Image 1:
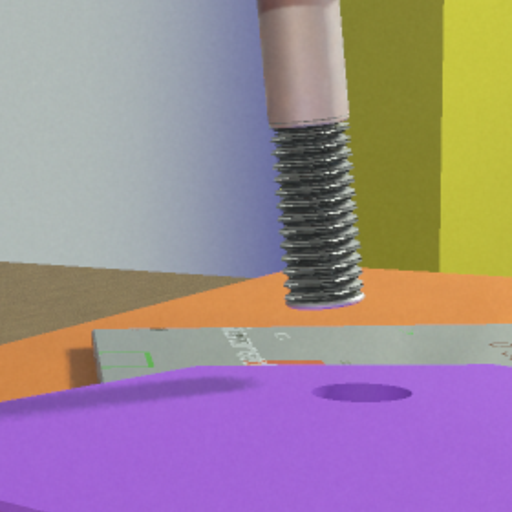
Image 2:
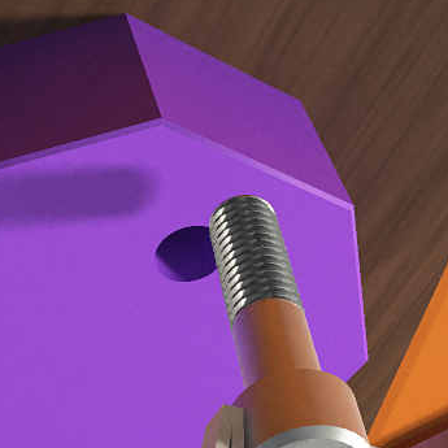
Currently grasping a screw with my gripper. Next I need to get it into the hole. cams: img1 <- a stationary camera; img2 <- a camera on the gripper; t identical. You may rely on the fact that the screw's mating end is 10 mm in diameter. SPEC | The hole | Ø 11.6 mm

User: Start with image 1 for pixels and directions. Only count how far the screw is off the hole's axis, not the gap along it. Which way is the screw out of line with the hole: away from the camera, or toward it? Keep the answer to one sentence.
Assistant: It is out of line away from the camera.
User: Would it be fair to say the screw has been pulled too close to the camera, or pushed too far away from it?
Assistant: pushed
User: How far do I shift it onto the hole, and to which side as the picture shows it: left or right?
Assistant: 4.4 mm to the right
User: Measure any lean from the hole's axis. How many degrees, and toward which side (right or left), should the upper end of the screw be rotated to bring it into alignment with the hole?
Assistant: 6° to the right
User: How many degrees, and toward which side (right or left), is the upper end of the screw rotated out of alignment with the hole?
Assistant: 6° to the left
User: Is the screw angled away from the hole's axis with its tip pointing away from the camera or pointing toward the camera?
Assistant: Away
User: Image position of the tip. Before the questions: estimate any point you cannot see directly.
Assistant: (325, 302)
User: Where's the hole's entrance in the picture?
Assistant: (361, 392)
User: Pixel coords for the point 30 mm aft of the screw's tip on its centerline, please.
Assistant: (302, 55)
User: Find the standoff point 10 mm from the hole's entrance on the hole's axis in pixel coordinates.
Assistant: (362, 306)
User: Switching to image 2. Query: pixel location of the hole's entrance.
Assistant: (190, 254)
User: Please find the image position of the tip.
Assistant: (241, 220)
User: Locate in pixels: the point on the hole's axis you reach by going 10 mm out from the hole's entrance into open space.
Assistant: (205, 298)
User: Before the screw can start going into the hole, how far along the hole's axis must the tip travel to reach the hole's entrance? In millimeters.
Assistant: 8.4 mm
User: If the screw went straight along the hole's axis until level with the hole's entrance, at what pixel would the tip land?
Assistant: (227, 184)
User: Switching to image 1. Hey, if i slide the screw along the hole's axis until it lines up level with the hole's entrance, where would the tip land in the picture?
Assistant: (324, 371)
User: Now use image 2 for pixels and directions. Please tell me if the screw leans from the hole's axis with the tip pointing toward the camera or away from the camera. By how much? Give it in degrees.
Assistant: Away, 4 degrees
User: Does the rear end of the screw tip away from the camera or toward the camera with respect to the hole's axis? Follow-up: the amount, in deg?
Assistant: Toward, 4 degrees
